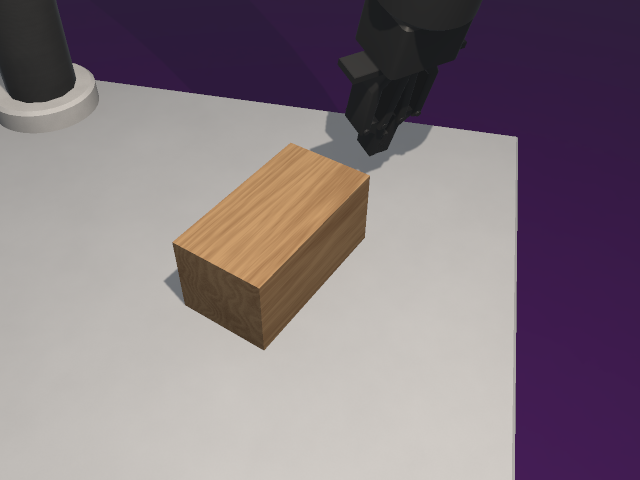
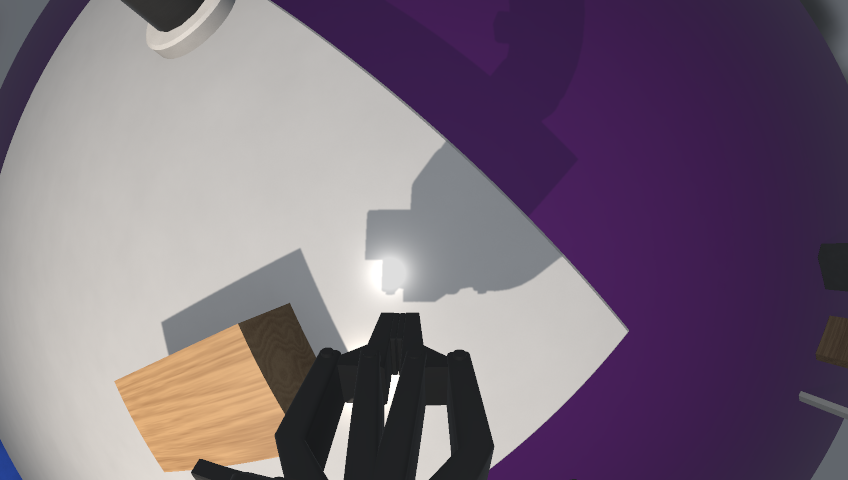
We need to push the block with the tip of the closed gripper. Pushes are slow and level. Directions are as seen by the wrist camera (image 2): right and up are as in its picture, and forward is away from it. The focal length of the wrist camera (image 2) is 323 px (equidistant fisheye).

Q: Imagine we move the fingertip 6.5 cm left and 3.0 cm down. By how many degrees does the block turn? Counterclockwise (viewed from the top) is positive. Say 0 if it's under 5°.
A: 0

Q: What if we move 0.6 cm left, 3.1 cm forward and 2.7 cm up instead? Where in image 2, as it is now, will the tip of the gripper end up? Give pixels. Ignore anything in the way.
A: (392, 265)

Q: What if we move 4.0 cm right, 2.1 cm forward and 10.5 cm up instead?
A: (479, 119)

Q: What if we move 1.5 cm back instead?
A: (398, 339)

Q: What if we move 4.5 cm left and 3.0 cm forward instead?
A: (324, 312)
